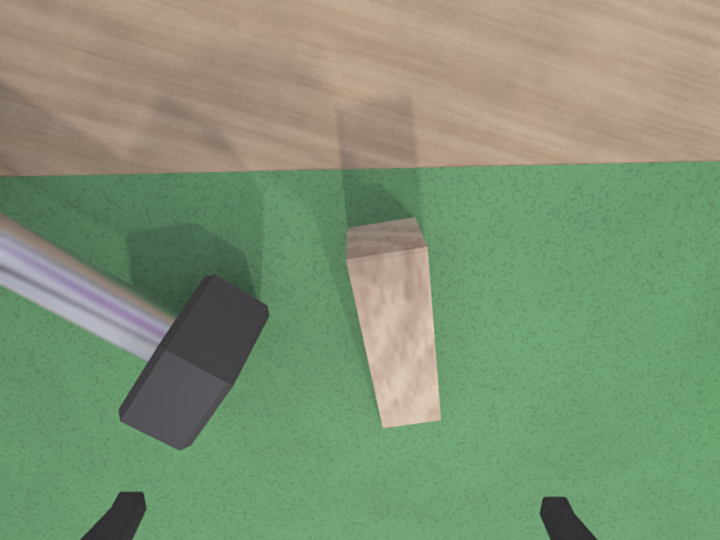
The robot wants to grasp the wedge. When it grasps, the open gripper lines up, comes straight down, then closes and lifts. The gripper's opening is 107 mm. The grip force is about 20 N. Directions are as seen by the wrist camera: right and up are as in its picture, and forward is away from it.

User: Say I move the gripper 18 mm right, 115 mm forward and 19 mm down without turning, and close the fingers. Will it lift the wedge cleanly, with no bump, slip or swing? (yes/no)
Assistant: no

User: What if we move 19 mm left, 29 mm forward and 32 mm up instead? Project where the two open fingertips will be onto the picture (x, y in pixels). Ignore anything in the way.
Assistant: (126, 362) and (451, 368)

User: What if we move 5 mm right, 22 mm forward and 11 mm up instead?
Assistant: (191, 433) and (530, 438)
